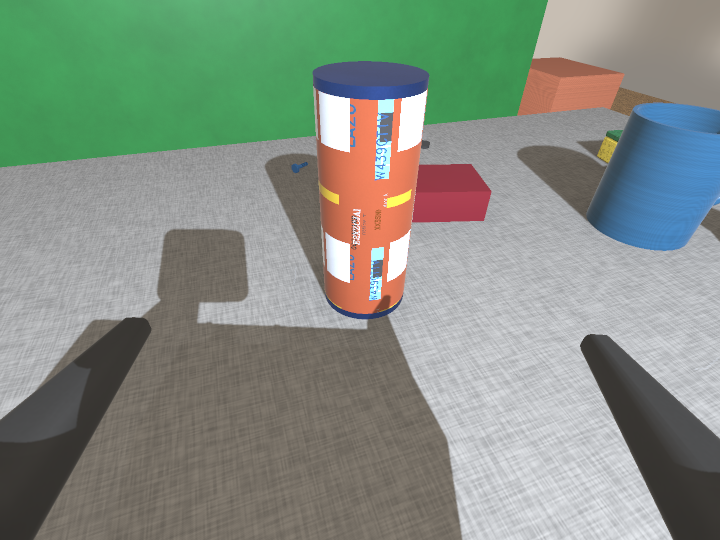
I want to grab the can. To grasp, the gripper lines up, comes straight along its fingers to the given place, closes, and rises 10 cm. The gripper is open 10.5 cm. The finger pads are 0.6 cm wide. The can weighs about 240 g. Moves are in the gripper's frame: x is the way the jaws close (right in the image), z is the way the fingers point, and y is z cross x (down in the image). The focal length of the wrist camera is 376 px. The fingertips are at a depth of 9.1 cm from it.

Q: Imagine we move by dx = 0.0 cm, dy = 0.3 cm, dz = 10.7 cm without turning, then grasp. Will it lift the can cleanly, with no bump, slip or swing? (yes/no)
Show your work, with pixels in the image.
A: Open fingertips: [257, 161] and [481, 168]
Their height above the table: 9.9 cm
Way in: clear.
The fingers overlap it by 0.5 cm from their tips.
They only catch its edge, so the first finger pushes it aside.
Answer: no
